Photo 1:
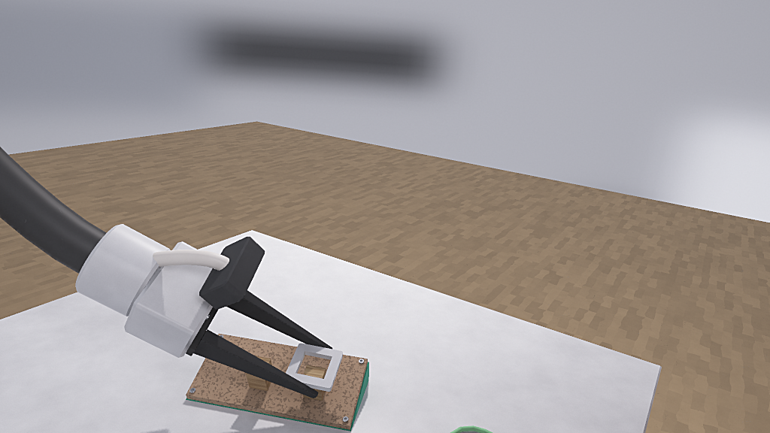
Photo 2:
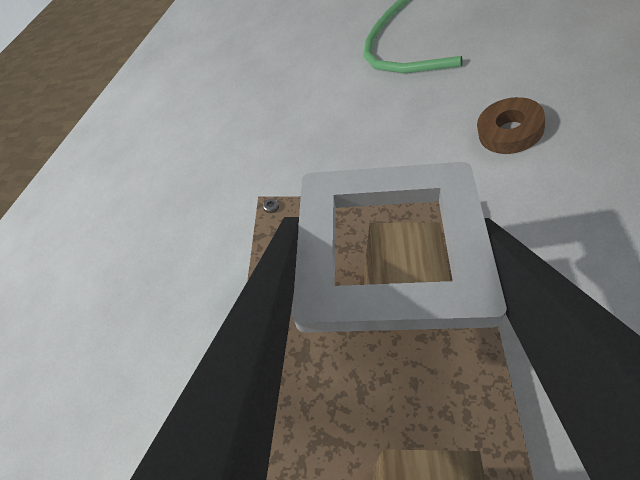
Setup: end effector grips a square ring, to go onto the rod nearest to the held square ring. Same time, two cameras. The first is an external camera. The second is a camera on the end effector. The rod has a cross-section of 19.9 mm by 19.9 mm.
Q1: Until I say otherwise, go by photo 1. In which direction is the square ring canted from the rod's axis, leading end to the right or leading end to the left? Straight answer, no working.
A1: left

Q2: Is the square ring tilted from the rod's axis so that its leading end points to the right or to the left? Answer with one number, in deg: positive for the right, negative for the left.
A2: -4
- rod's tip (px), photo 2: [408, 252]

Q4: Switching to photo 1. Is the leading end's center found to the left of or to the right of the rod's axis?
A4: right
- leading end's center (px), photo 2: [389, 246]
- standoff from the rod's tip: 3.2 mm
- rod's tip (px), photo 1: [313, 374]
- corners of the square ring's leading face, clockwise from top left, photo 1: [299, 346], [343, 355], [330, 392], [283, 382]
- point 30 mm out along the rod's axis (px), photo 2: [427, 176]
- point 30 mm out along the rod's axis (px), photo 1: [310, 356]
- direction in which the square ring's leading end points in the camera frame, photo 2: [0.13, 0.60, 0.79]
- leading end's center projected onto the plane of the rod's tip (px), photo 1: [314, 370]

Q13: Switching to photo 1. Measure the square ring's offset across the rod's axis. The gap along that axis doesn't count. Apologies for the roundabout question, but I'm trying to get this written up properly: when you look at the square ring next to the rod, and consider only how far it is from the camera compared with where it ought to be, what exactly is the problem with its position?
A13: It's too far from the camera

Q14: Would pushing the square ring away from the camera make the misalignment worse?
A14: Yes

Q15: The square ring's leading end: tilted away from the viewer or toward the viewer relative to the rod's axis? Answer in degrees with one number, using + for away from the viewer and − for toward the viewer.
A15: -5

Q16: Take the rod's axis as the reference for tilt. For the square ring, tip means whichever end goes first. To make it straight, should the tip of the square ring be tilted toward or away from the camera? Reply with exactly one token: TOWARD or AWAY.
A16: AWAY
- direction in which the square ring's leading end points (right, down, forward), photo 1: [-0.05, 0.82, 0.57]
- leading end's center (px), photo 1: [314, 368]
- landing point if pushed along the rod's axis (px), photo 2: [388, 253]
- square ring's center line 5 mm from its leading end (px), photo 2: [389, 235]
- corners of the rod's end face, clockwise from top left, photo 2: [369, 222], [440, 222], [451, 285], [373, 284]
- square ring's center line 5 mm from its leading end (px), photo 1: [314, 365]
